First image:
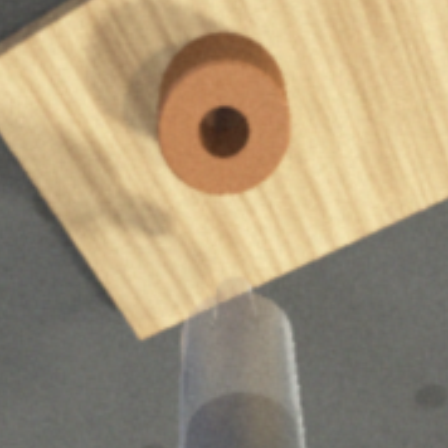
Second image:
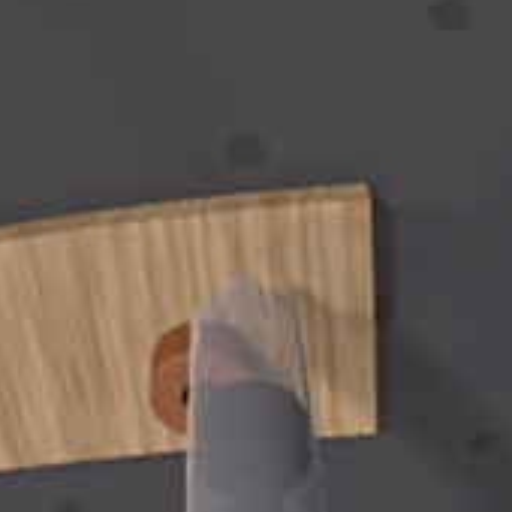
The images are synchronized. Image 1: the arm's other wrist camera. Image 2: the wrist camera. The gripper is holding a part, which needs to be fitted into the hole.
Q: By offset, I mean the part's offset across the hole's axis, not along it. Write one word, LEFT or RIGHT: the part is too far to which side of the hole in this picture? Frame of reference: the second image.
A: RIGHT
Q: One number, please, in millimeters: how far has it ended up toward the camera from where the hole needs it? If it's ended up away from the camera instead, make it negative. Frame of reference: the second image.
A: +20 mm
